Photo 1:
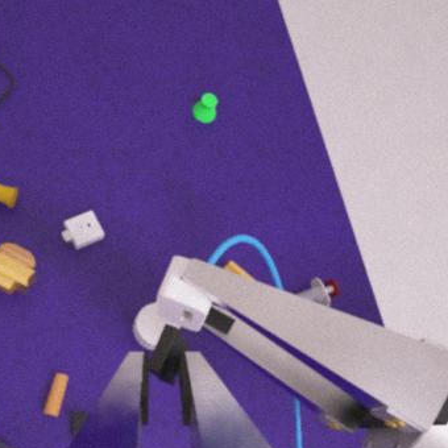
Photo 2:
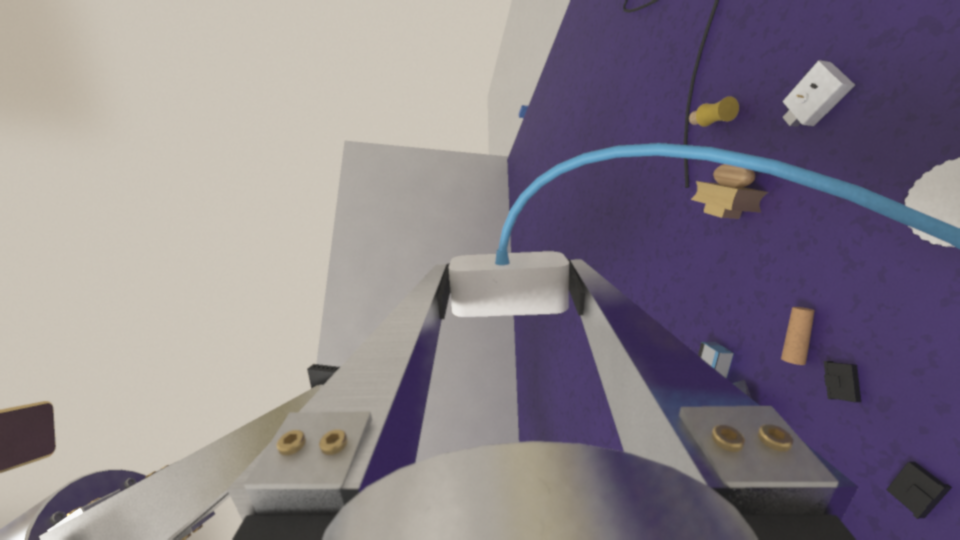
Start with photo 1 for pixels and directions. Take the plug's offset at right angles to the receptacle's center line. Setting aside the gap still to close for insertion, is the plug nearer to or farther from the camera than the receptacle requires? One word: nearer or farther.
nearer
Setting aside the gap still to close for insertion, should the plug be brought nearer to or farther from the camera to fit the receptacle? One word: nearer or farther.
farther
